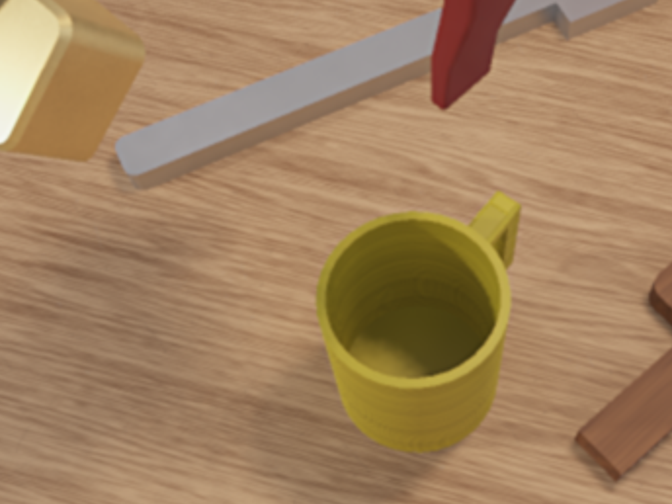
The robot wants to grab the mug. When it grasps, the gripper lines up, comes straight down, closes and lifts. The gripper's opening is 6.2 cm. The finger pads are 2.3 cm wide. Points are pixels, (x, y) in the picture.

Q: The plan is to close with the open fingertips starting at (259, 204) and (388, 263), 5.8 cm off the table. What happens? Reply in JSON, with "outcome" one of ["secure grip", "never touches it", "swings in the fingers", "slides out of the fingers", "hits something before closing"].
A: {"outcome": "hits something before closing"}
